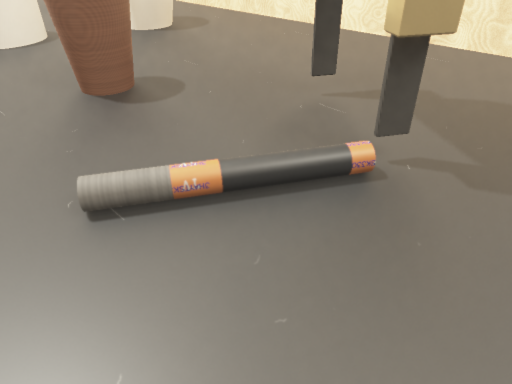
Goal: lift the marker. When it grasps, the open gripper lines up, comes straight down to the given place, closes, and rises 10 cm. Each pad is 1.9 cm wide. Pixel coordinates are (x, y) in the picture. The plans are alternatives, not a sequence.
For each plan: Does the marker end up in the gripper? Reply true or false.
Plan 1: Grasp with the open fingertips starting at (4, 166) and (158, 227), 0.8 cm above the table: false
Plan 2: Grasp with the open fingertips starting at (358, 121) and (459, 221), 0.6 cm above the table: false
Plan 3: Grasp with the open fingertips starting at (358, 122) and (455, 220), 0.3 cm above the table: false
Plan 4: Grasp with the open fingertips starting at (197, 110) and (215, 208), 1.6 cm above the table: false
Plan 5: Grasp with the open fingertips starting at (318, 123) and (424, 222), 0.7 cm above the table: true
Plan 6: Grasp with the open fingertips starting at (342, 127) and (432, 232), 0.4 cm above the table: true
